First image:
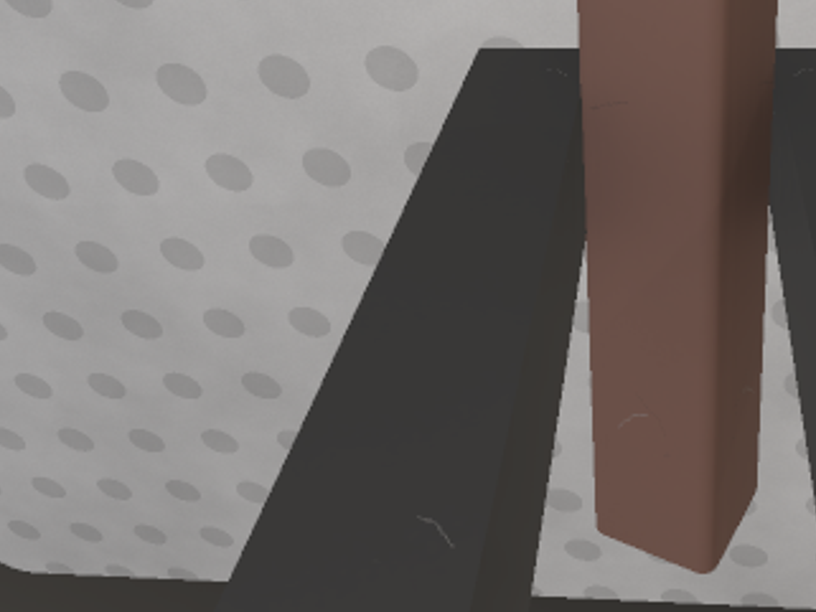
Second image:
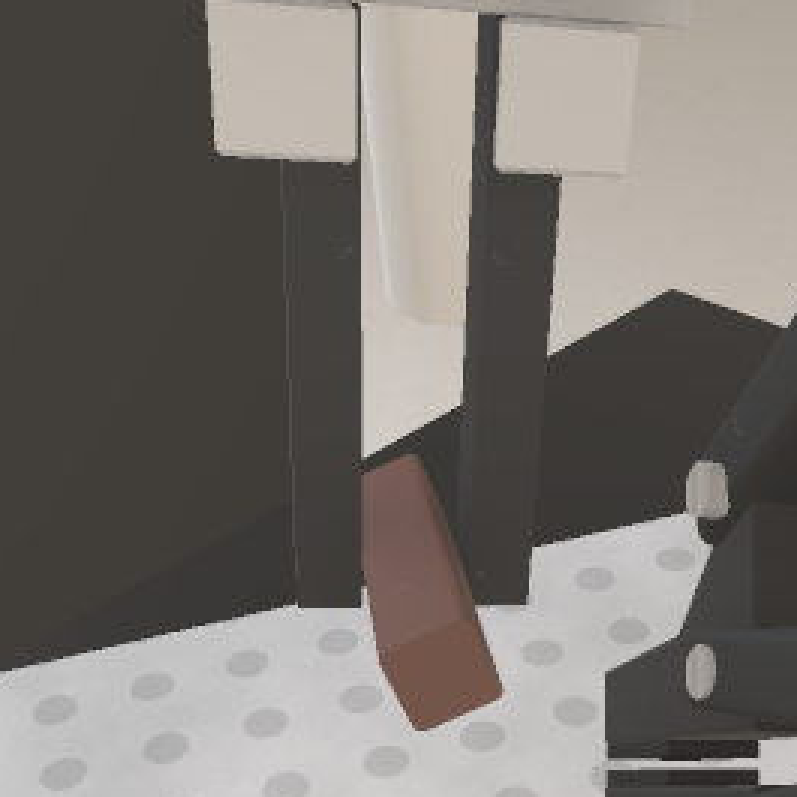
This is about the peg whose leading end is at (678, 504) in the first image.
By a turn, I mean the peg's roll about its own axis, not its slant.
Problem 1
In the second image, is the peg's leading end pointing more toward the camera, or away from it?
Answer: Toward
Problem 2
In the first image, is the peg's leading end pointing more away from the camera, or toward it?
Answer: Away
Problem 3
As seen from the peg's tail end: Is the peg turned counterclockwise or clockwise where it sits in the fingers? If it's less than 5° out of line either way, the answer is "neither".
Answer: Clockwise
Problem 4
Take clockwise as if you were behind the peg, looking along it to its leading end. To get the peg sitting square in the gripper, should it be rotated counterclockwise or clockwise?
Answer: Counterclockwise
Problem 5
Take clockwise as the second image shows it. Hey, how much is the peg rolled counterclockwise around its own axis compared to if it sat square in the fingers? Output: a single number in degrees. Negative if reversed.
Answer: 26
